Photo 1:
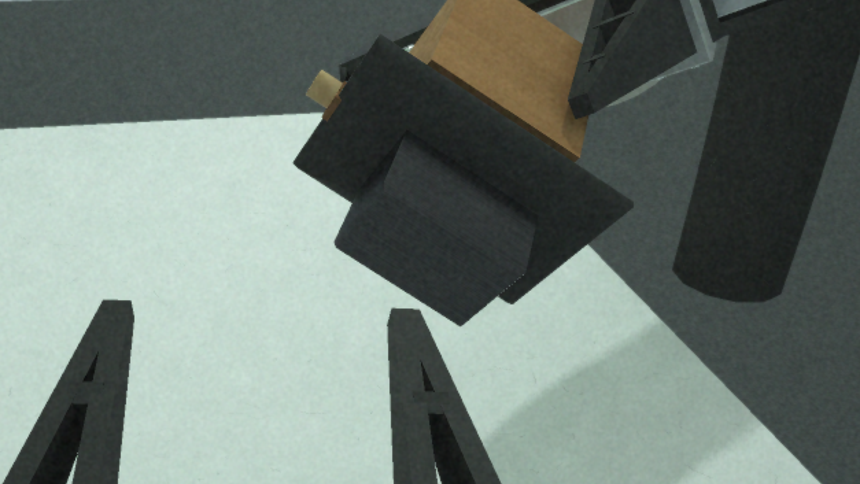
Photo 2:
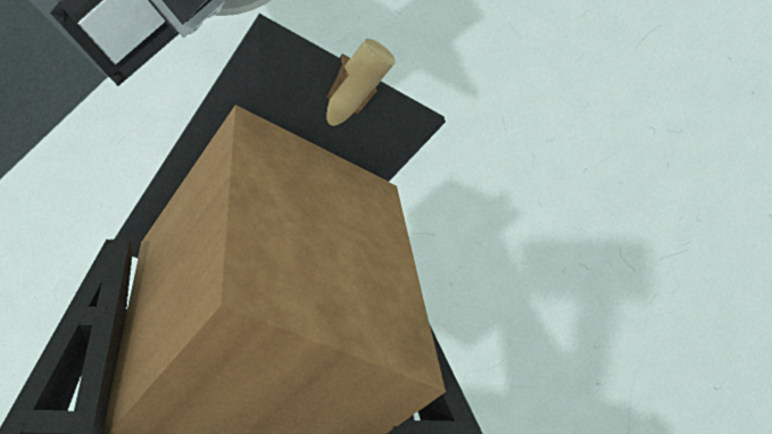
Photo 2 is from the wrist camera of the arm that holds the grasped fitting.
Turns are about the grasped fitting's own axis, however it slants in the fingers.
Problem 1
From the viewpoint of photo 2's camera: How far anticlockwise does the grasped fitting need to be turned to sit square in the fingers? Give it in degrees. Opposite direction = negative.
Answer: 29.1
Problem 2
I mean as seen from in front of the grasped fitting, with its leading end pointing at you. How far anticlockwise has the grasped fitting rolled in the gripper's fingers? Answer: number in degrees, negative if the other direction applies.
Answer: 29.1
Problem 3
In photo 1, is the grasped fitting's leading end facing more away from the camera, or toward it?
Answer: Toward
